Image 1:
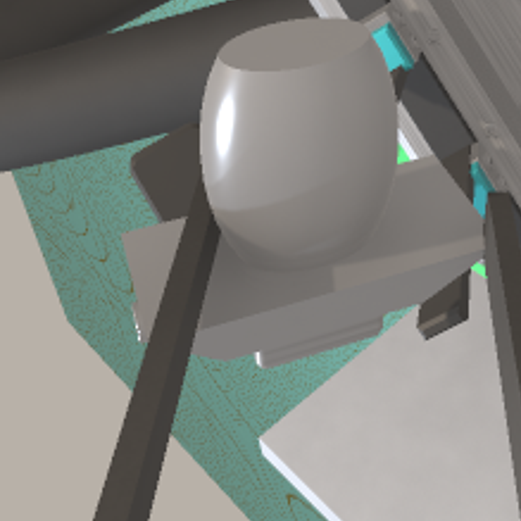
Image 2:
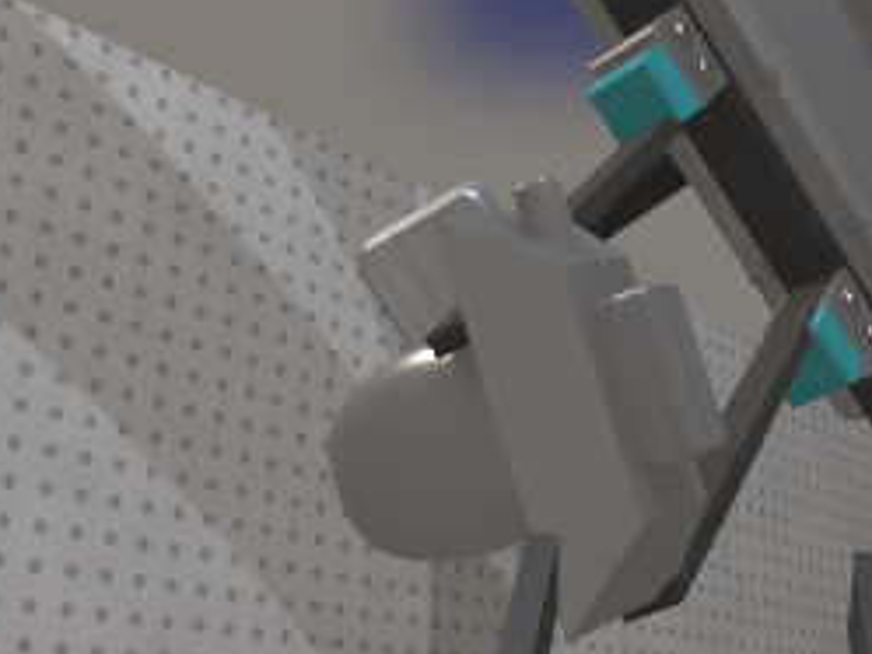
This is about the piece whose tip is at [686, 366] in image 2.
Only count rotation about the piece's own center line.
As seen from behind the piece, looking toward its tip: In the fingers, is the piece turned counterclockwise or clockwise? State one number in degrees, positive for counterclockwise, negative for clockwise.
+23
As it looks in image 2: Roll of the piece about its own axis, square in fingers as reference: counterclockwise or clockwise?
clockwise
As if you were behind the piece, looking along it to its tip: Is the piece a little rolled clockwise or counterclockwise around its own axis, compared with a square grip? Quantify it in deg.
23° counterclockwise
